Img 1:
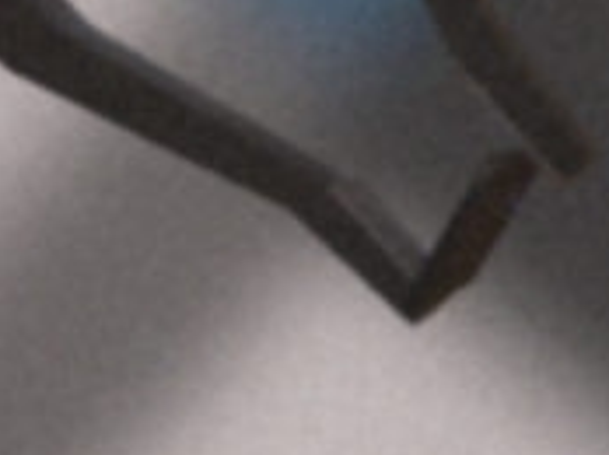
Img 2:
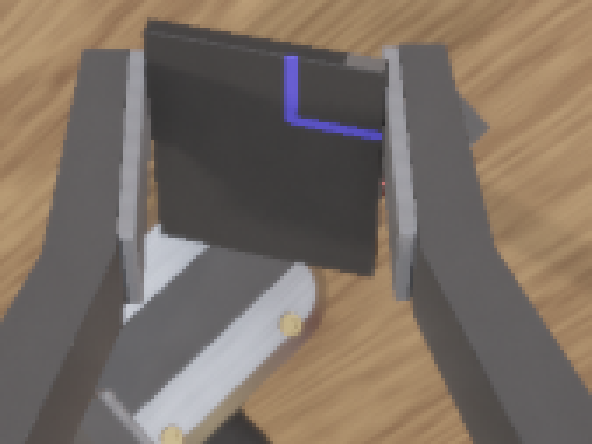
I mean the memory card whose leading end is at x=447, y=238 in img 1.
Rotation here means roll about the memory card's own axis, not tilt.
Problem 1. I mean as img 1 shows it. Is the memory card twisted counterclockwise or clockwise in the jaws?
Counterclockwise
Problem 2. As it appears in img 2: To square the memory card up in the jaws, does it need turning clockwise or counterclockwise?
Counterclockwise
